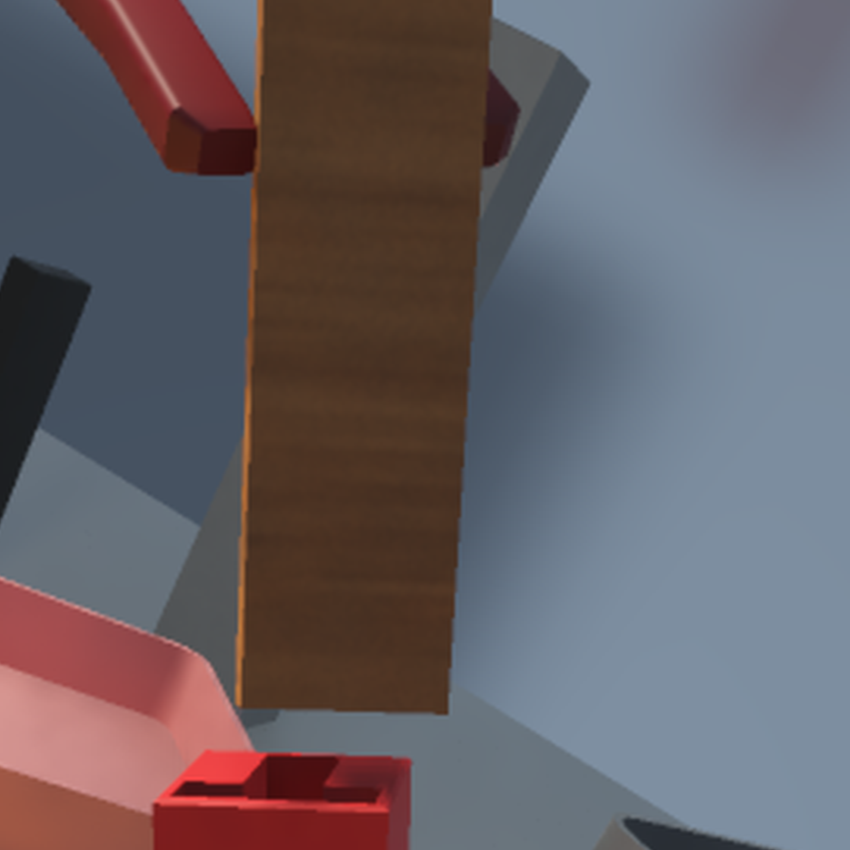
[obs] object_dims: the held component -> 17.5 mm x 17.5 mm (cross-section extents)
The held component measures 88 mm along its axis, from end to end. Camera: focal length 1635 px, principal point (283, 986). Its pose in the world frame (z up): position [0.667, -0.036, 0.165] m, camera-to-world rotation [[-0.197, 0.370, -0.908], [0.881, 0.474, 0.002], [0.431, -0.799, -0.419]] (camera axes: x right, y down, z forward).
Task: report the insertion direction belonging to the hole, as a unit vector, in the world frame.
[0.03, 0.45, -0.89]

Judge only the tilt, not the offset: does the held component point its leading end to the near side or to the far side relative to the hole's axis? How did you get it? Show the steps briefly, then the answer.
If it were straight, the held component would be seen about 79° from end-on
It's seen about 86° from end-on
Its rear end leans 86 - 79 = 7° to the far side, so its leading end points to the near side
=> near side

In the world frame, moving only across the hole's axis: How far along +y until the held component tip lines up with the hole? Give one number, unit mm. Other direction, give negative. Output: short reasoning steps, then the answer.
Move right ≈ -3.7 mm, along [-0.18, 0.88, 0.43]
Move to the far side ≈ 1.2 mm, along [-0.98, -0.15, -0.11]
y: -3.7 × 0.88 + 1.2 × -0.15 = -3.4 mm
=> -3.4

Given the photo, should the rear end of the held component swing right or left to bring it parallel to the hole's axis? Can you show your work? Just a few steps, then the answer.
Leading end at (330, 703)
50 mm back along its center line: (358, 81)
If it were straight, that would be at (335, 63)
The difference has a component of 24.6 px right
At about 12.56 px/mm, that's 24.6 / 12.56 = 2.0 mm
Its rear end leans asin(2.0 / 50) = 2° that way, so its leading end points left
=> left

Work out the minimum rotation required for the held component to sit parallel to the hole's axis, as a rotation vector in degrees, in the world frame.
[1, 6, 3]

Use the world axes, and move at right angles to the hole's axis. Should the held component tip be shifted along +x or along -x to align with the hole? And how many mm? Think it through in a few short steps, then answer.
Move right ≈ -3.7 mm, along [-0.18, 0.88, 0.43]
Move to the far side ≈ 1.2 mm, along [-0.98, -0.15, -0.11]
x: -3.7 × -0.18 + 1.2 × -0.98 = -0.5 mm
=> -x, 0.5 mm

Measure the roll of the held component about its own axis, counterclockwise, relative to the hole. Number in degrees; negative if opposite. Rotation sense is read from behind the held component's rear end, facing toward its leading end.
16

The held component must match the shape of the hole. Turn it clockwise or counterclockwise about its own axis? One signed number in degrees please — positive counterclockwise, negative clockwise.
-16

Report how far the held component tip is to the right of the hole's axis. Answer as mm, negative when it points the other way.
3.7

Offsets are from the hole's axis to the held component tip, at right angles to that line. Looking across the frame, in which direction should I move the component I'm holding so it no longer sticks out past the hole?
To the left.
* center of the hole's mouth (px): (288, 776)
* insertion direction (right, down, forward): [0.00, 0.94, 0.35]
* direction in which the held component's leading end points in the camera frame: [-0.04, 0.97, 0.24]
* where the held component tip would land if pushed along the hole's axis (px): (330, 779)
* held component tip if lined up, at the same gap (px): (288, 701)
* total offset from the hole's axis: 3.9 mm
